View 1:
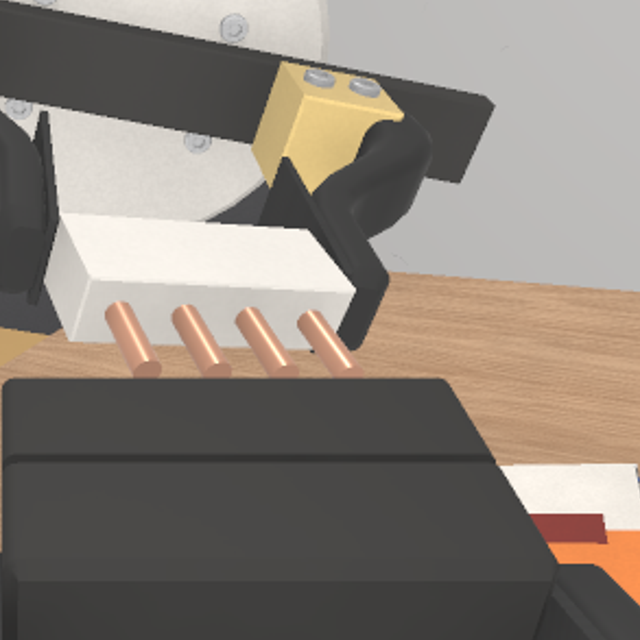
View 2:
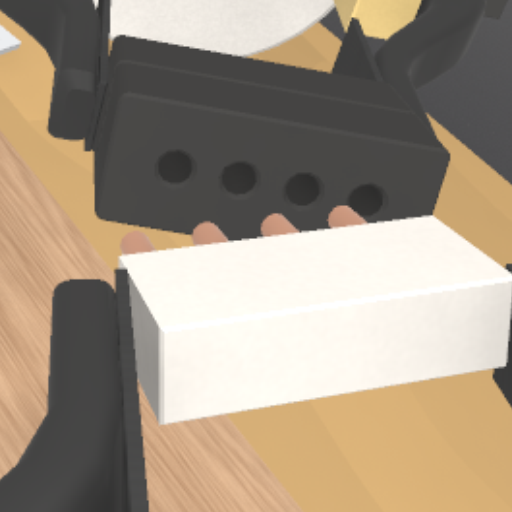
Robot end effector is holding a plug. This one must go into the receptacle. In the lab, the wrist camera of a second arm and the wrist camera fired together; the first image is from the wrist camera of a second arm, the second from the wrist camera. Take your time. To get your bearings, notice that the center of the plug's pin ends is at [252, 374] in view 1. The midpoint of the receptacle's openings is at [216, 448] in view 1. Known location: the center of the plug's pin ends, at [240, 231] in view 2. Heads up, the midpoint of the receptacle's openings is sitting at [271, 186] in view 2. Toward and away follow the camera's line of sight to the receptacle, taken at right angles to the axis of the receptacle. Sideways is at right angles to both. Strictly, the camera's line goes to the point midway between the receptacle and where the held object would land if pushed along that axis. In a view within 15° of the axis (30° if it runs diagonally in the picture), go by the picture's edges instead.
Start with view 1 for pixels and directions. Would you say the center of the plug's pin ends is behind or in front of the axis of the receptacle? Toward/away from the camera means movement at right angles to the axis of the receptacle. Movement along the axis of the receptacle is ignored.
Behind
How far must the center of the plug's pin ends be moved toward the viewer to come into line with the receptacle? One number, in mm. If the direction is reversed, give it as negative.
2.3
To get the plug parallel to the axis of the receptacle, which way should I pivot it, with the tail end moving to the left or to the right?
Right
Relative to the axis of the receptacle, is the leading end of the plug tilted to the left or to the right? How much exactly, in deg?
Right, 9°
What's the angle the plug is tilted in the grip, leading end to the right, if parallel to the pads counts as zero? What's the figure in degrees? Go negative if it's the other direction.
13
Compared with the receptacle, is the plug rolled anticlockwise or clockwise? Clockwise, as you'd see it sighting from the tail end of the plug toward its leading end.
Anticlockwise
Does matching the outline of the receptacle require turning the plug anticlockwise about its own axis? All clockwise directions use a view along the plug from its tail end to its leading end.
No
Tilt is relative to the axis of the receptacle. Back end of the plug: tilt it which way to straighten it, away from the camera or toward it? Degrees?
Away from the camera, 9°
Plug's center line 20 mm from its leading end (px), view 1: [185, 266]
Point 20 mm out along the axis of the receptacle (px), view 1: [185, 332]
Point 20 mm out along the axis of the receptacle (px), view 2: [309, 275]
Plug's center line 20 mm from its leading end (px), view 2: [325, 328]
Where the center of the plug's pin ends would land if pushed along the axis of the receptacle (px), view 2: [224, 180]
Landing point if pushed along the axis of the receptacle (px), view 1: [278, 450]
